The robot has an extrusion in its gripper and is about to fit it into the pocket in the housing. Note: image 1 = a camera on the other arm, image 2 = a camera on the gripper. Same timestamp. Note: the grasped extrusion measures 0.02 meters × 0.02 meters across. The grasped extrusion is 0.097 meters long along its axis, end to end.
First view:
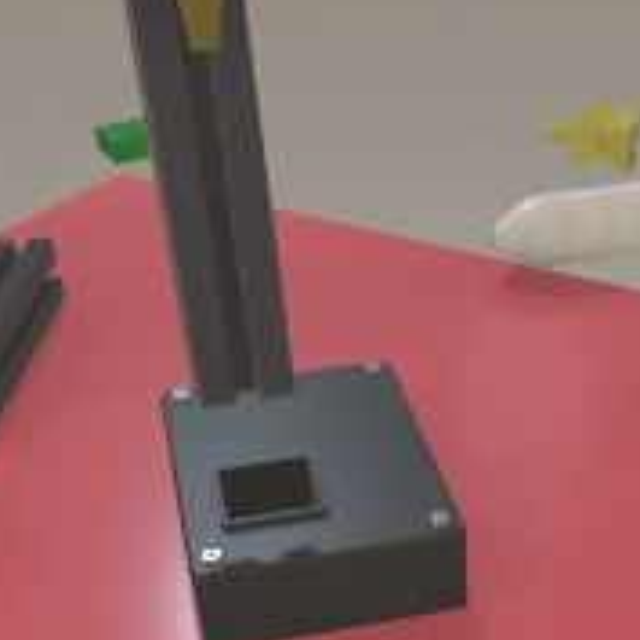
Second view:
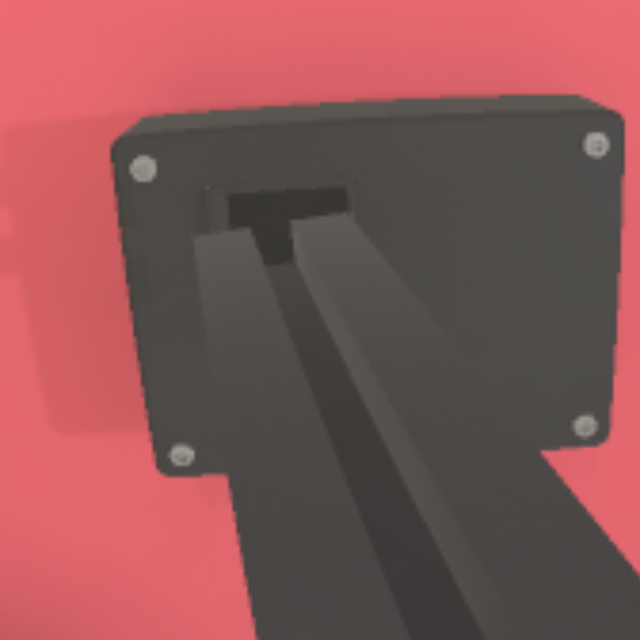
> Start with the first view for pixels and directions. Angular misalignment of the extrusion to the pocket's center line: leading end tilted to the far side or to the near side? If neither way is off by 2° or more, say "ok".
Near side

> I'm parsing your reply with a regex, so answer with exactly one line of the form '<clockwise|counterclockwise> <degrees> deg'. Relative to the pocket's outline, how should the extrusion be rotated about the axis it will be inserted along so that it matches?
clockwise 3.0 deg

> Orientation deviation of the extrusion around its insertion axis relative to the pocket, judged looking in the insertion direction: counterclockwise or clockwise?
counterclockwise

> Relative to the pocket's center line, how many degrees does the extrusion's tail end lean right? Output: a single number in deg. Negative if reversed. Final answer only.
-0.2
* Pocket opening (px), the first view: x=268, y=487
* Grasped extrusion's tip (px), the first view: x=241, y=385
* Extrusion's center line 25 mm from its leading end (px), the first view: x=223, y=269
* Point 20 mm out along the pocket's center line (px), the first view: x=257, y=412
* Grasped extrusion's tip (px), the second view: x=280, y=297
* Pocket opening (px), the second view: x=286, y=256
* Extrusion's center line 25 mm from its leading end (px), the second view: x=310, y=373
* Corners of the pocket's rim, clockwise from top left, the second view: x=212, y=195, x=350, y=186, x=356, y=314, x=225, y=323
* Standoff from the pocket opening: 27 mm
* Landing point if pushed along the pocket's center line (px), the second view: x=285, y=240
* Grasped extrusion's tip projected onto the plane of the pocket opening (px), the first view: x=257, y=488
